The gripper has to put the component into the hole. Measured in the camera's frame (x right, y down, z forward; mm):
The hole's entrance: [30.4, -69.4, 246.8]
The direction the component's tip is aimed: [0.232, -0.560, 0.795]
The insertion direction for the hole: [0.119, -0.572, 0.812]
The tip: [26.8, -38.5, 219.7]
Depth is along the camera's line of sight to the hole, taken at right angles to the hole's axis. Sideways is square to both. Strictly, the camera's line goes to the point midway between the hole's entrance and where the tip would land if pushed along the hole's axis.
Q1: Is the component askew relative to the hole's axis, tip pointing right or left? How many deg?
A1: 7° right

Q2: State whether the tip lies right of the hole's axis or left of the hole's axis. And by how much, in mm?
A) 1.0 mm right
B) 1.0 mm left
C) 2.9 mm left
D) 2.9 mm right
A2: A

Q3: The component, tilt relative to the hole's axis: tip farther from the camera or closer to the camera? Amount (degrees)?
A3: 0°

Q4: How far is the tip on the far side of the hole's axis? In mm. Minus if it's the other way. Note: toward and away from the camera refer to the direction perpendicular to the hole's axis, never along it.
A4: 9.7
